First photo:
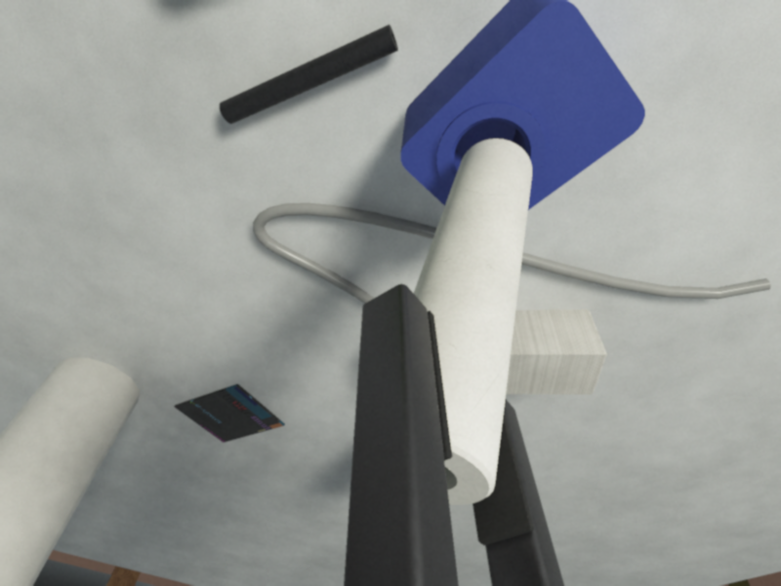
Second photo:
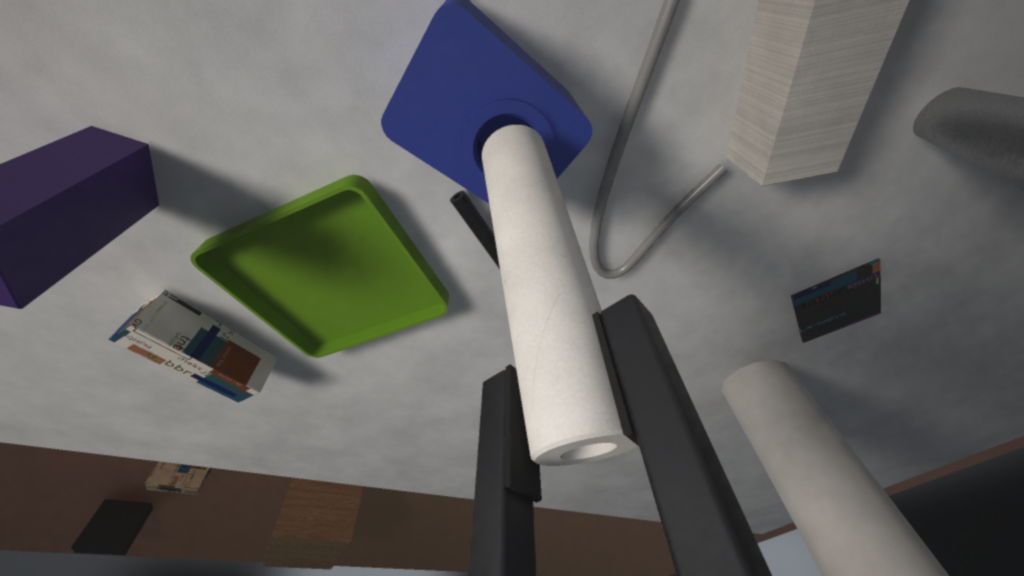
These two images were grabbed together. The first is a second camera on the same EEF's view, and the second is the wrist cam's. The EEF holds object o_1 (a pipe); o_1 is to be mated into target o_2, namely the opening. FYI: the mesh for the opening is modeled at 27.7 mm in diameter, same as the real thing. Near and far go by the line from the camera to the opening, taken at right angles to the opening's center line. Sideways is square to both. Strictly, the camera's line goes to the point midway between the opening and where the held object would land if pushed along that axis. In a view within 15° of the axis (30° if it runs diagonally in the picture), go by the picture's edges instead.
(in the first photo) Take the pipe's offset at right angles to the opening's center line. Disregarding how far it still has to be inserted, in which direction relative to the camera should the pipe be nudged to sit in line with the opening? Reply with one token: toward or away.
toward
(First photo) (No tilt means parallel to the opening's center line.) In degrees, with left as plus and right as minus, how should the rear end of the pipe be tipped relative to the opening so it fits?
-13°
